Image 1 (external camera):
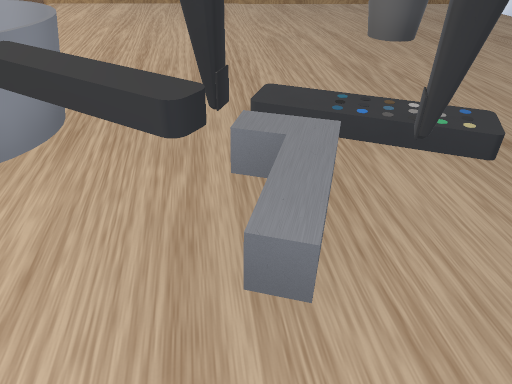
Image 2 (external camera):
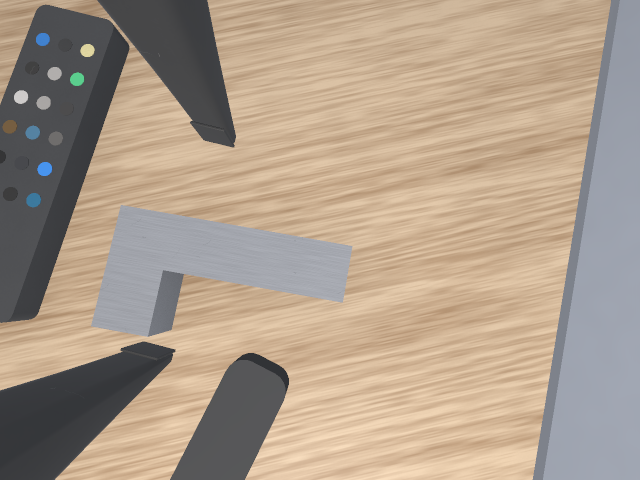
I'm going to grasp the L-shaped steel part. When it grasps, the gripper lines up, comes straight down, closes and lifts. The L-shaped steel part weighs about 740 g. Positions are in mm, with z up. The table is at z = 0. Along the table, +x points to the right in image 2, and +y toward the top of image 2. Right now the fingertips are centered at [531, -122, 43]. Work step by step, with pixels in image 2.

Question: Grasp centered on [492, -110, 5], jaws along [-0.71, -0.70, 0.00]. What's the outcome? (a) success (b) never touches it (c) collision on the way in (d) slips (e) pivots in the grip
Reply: Open fingertips: [74, 285] and [200, 169]
Their height above the table: 5 mm
Way in: clear.
The fingers overlap it by 22 mm from their tips.
They meet a corner or a slope.
That's too steep for friction to hold.
Answer: d
